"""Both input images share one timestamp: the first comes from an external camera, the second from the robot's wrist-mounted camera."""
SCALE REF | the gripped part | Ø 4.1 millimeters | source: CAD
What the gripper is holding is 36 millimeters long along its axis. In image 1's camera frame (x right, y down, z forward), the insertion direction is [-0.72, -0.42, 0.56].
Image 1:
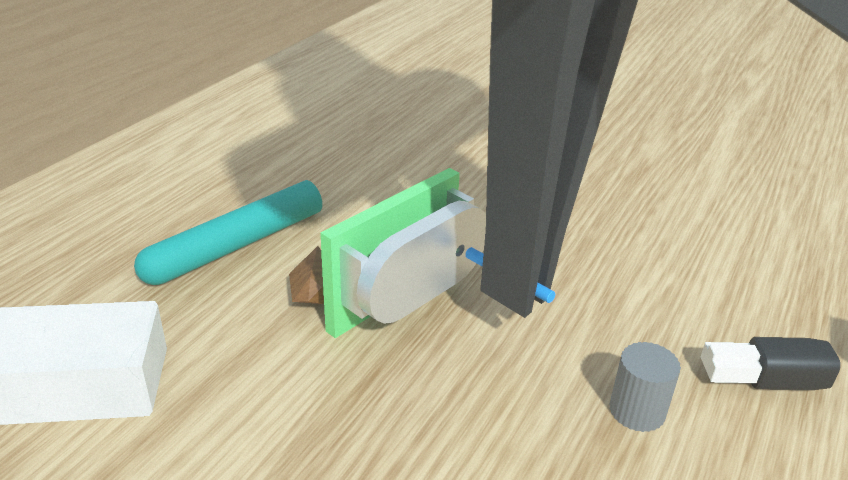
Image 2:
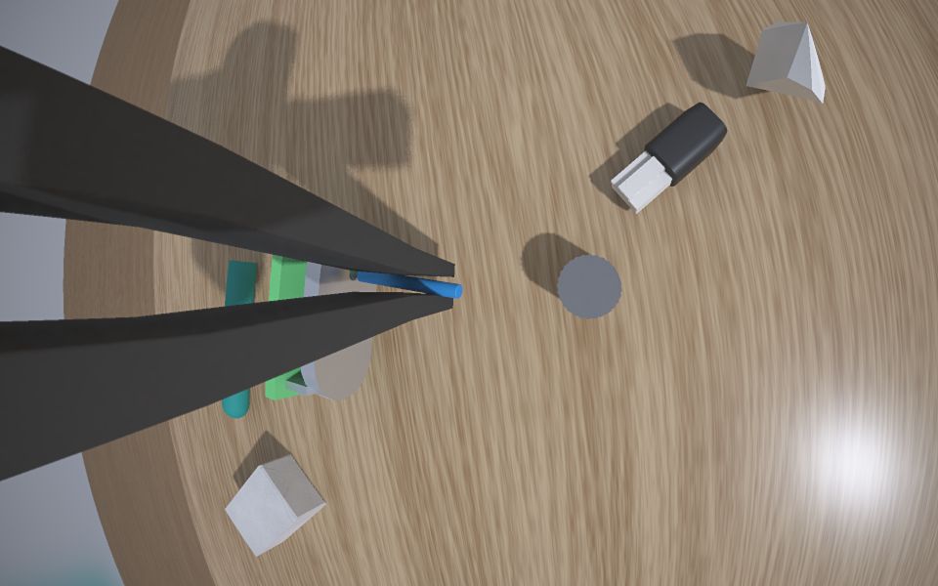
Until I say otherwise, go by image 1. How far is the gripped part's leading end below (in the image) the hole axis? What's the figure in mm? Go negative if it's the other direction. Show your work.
Leading end at (469, 252), hole at (460, 250)
Gap along the axis ≈ 4.3 mm
Pushed straight in, it lands at (459, 247)
Its miss has a component of 2.8 px up in the image
Scale that way ≈ 2.9 px/mm
Offset = 2.8 / 2.9 = 1.0 mm
Answer: -1.0

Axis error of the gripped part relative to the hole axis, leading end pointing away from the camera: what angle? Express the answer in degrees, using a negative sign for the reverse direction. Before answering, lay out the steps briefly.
Leading end at (469, 252)
30 mm back along its center line: (536, 289)
If it were straight, that would be at (539, 292)
The difference has a component of 3.5 px toward the camera
At about 1.33 px/mm, that's 3.5 / 1.33 = 2.6 mm
Its rear end leans asin(2.6 / 30) = 5° that way, so its leading end points away from the camera
Answer: +5

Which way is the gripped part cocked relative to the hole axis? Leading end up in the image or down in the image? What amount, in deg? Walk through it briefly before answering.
Leading end at (469, 252)
30 mm back along its center line: (536, 289)
If it were straight, that would be at (539, 292)
The difference has a component of 1.4 px up in the image
At about 3.14 px/mm, that's 1.4 / 3.14 = 0.4 mm
Its rear end leans asin(0.4 / 30) = 1° that way, so its leading end points down in the image
Answer: down, 1°
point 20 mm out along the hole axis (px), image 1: (505, 276)
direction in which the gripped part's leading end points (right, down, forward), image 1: [-0.68, -0.38, 0.63]
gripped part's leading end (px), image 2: (360, 275)
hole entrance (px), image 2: (353, 273)
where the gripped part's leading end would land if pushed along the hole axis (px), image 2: (350, 274)
